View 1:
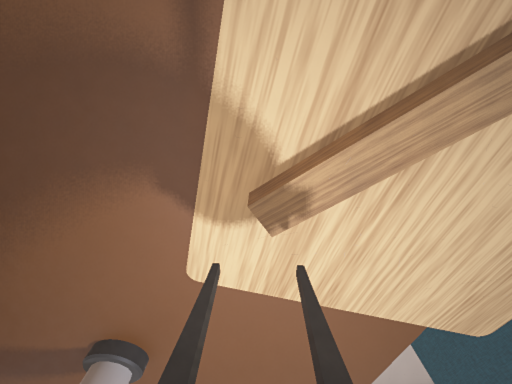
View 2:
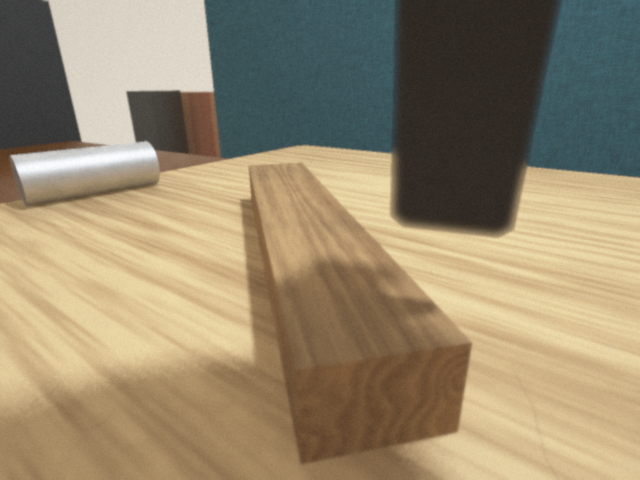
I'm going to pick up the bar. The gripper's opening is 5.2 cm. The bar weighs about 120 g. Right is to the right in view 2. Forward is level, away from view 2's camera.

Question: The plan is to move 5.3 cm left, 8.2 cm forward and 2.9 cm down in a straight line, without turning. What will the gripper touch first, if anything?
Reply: Nothing
